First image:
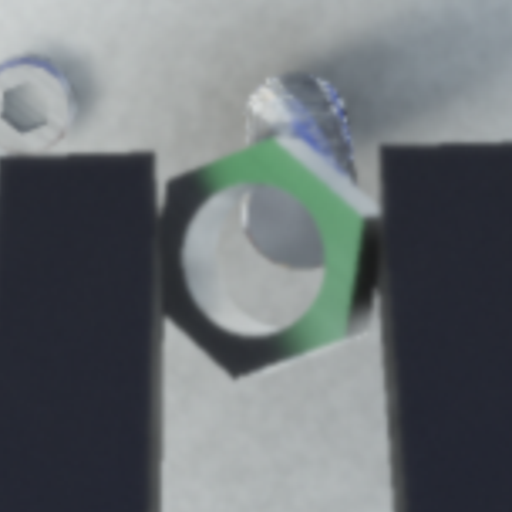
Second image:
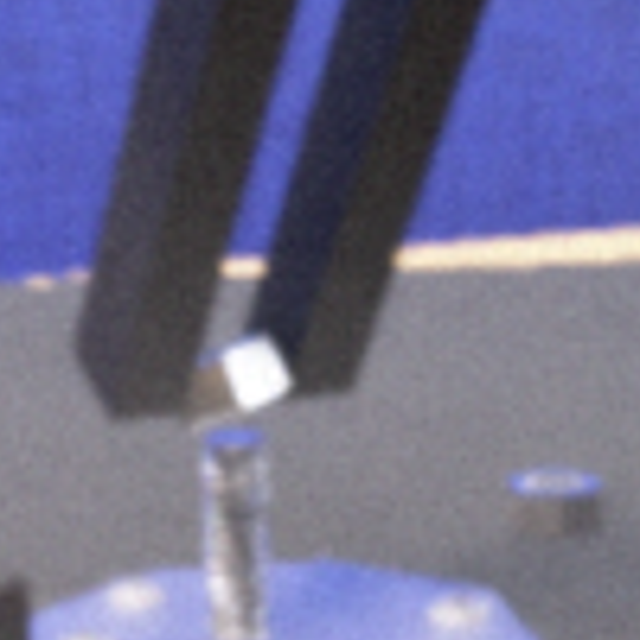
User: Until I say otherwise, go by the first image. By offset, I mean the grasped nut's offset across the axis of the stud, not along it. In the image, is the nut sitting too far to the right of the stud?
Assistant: No
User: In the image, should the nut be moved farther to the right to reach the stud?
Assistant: Yes
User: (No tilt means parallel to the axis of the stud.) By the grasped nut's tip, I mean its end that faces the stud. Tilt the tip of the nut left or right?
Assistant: Left
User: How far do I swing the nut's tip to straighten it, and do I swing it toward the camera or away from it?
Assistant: 15°, toward the camera
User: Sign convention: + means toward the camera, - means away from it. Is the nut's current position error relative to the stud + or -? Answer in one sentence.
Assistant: The error is -.
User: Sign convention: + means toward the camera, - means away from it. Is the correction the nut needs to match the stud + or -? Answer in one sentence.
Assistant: The correction is +.
